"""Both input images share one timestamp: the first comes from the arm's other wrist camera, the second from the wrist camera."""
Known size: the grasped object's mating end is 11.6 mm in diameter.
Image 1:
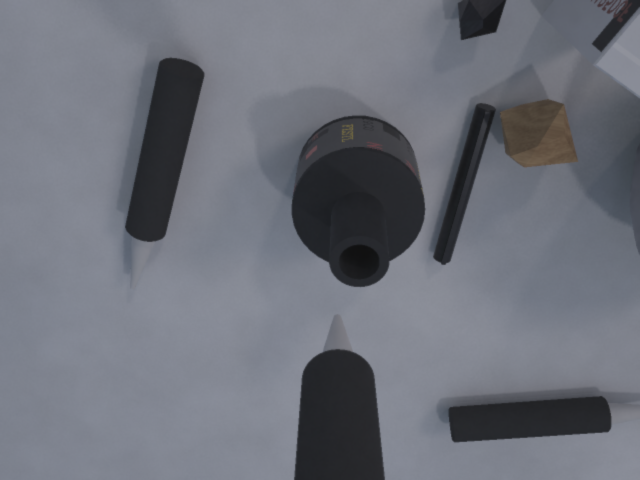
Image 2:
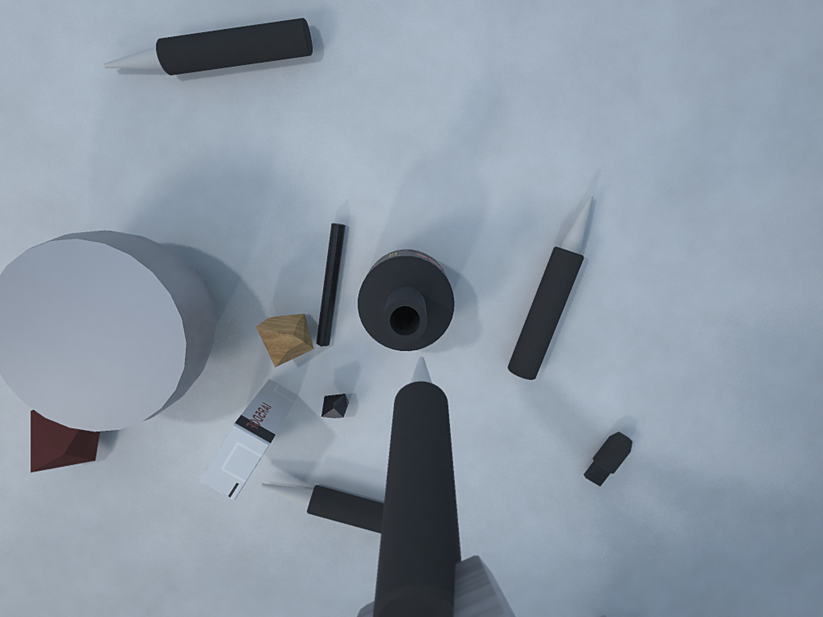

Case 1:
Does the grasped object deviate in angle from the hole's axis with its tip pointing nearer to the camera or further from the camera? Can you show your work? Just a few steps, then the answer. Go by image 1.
If it were straight, the grasped object would be seen about 37° from end-on
It's seen about 28° from end-on
Its back end leans 37 - 28 = 9° nearer to the camera, so its tip points further from the camera
=> further
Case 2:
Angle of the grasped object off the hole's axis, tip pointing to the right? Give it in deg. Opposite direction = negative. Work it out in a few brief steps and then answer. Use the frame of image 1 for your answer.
Tip at (337, 317)
50 mm back along its center line: (338, 421)
If it were straight, that would be at (334, 448)
The difference has a component of 4.7 px to the right
At about 4.39 px/mm, that's 4.7 / 4.39 = 1.1 mm
Its back end leans asin(1.1 / 50) = 1° that way, so its tip points to the left
=> -1
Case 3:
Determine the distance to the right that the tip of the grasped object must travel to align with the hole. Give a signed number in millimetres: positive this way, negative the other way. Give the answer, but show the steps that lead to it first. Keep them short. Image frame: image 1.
Tip at (337, 317), hole at (359, 262)
Gap along the axis ≈ 40.0 mm
Pushed straight in, it lands at (339, 247)
Its miss has a component of 20.2 px to the left
Scale that way ≈ 2.92 px/mm
Offset = 20.2 / 2.92 = 6.9 mm
=> 6.9
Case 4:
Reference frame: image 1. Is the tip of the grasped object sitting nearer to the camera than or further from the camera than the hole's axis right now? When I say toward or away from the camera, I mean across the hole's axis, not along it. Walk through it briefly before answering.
Image 1: tip at (337, 317), hole at (359, 262)
Image 2: tip at (421, 359), hole at (405, 320)
Let g be the gap along the axis, d the offset away from image 1's camera, and s the offset to the right in image 1
s ≈ -6.9 mm
In image 1 it looks 16.1 mm out along the axis: 0.53 g + 0.85 d + 0.02 s = 16.1
In image 2 it looks 14.7 mm out along the axis: 0.24 g - 0.97 d + 0.08 s = 14.7
Solving: g = 40.0 mm, d = -5.8 mm
=> nearer
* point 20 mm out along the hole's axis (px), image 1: (360, 295)
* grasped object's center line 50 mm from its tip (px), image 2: (420, 434)
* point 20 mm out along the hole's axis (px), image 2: (404, 331)
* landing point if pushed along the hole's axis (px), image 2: (419, 333)
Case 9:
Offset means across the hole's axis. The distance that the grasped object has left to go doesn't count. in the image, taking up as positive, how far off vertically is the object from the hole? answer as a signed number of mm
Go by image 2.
-5.9 mm
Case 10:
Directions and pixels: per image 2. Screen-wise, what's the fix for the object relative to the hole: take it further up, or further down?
Take it further up on the screen.
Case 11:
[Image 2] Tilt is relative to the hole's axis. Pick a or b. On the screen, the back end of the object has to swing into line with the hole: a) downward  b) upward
b
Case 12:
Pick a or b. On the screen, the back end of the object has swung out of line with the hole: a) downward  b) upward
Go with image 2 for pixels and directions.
a
